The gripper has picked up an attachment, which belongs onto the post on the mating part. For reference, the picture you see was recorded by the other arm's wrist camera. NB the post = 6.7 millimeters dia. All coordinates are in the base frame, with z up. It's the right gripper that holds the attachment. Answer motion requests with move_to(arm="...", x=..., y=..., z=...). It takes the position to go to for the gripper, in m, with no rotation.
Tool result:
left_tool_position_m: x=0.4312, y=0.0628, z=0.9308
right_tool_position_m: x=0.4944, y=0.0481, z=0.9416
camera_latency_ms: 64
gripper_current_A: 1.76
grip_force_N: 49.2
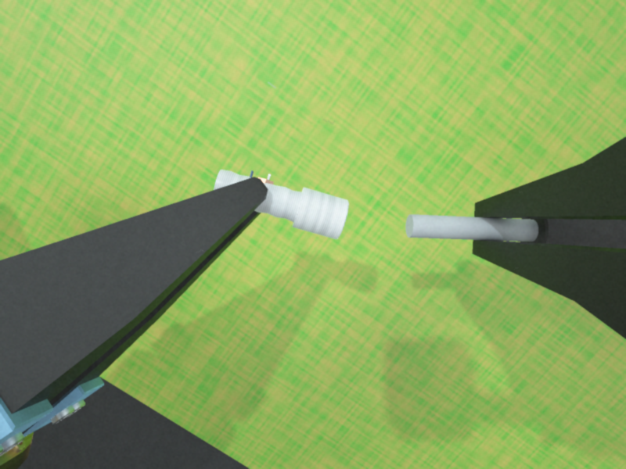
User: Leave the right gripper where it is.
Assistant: move_to(arm="right", x=0.4944, y=0.0481, z=0.9416)
